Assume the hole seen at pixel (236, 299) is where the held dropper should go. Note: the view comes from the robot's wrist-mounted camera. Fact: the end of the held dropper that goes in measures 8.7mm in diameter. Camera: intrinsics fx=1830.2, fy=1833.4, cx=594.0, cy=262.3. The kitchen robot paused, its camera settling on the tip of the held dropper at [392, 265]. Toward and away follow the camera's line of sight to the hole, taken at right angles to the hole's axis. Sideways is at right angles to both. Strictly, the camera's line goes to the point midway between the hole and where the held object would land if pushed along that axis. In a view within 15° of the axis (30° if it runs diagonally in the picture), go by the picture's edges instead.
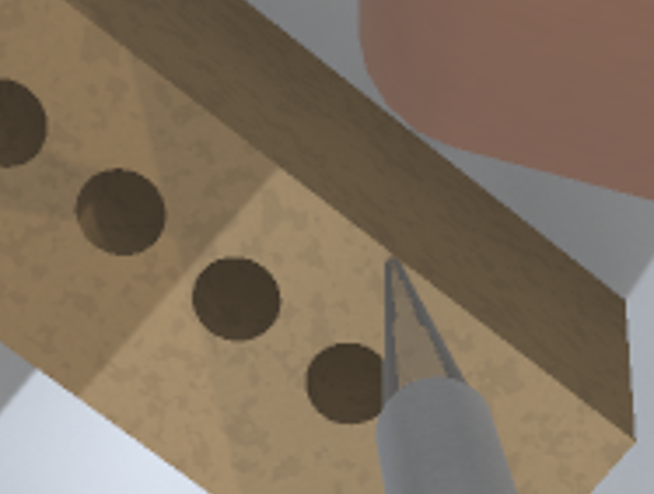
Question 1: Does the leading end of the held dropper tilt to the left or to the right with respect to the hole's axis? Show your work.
Leading end at [392, 265]
50 mm back along its center line: [442, 459]
If it were straight, that would be at [331, 436]
The difference has a component of 109.3 px to the right
At about 12.11 px/mm, that's 109.3 / 12.11 = 9.0 mm
Its back end leans asin(9.0 / 50) = 10° that way, so its leading end points to the left
Answer: left

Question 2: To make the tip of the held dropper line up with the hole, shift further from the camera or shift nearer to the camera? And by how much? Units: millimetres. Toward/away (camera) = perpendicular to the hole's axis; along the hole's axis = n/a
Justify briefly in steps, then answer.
Leading end at [392, 265], hole at [236, 299]
Gap along the axis ≈ 0.3 mm
Pushed straight in, it lands at [393, 264]
Its miss has a component of 98.8 px nearer to the camera
Scale that way ≈ 8.74 px/mm
Offset = 98.8 / 8.74 = 11.3 mm
Answer: further, 11.3 mm

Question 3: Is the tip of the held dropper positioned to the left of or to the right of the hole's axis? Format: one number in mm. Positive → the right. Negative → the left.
13.5
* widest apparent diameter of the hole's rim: 89 px
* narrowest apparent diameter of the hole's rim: 83 px
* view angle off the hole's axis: 20°
